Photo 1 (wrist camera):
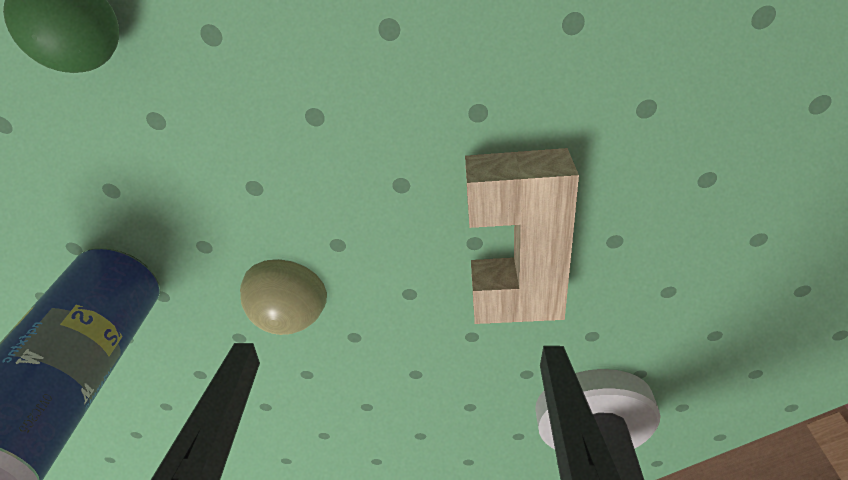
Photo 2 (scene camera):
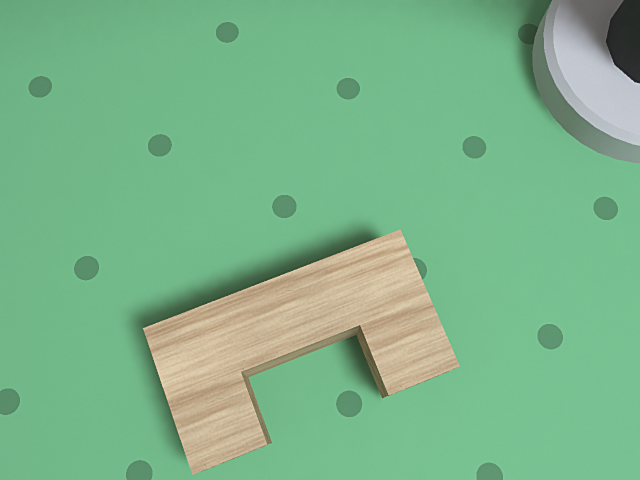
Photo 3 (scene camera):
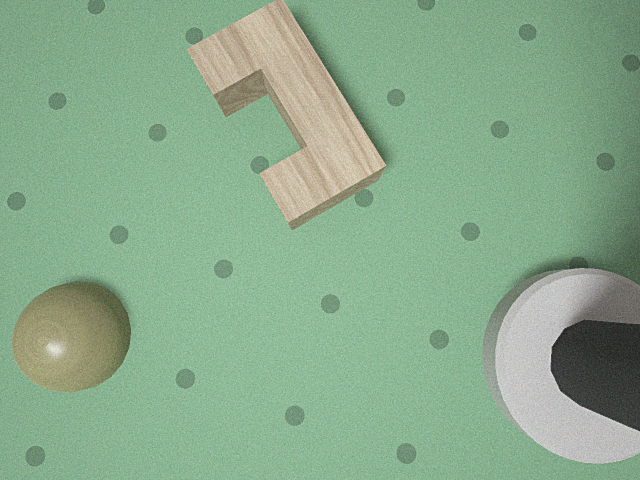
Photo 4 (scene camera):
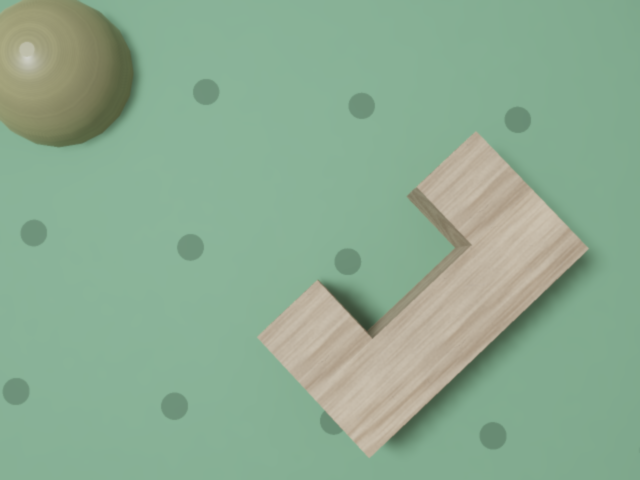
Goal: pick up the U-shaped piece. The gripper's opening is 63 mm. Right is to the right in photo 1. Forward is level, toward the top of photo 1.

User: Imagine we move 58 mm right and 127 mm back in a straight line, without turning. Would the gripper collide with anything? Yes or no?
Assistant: No
